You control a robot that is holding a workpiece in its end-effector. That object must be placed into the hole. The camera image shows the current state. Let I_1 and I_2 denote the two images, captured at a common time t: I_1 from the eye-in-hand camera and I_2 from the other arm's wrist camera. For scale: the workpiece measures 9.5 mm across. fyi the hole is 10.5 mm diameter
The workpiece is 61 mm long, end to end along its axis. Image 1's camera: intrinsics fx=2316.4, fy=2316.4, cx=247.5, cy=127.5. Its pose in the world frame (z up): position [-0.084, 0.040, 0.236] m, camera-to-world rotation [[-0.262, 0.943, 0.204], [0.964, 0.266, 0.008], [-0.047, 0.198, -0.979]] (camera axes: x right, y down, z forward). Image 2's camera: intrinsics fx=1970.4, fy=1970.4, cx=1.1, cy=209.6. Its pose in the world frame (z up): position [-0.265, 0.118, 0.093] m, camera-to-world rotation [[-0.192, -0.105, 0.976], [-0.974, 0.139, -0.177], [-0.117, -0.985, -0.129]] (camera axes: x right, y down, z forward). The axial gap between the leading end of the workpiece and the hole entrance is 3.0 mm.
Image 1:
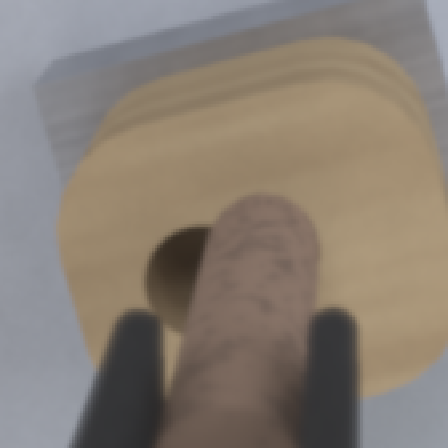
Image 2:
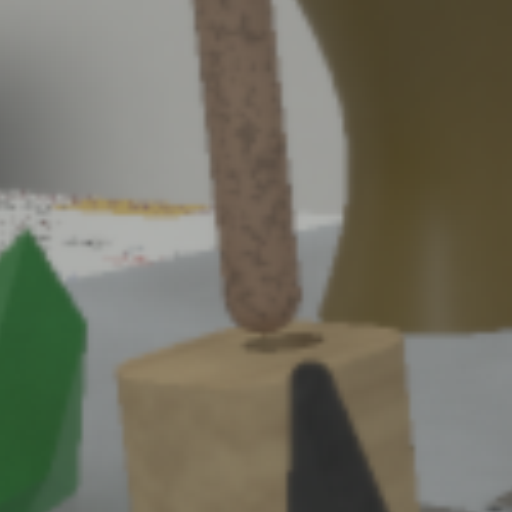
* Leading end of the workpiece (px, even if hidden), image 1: [265, 236]
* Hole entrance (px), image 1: [203, 282]
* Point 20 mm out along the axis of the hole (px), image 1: [186, 349]
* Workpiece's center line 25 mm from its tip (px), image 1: [252, 317]
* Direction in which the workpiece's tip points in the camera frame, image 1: [0.05, -0.20, 0.98]
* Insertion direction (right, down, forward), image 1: [0.05, -0.20, 0.98]
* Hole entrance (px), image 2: [282, 342]
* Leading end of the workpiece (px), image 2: [266, 332]
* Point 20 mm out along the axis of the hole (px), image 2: [267, 187]
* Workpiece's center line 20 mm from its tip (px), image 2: [249, 172]
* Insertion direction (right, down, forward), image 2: [0.12, 0.98, 0.13]
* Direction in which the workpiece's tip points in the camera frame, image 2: [0.12, 0.98, 0.13]
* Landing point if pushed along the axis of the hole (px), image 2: [268, 356]
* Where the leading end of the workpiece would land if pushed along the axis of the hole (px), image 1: [267, 227]

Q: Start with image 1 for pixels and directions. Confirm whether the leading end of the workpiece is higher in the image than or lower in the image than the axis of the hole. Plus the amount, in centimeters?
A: 0.50 cm higher

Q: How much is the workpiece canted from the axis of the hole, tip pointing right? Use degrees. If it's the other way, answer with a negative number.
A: 0

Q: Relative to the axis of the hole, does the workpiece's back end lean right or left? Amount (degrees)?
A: 0°

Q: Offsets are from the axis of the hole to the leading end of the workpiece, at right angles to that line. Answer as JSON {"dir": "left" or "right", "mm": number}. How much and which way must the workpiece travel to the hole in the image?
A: {"dir": "left", "mm": 5.6}
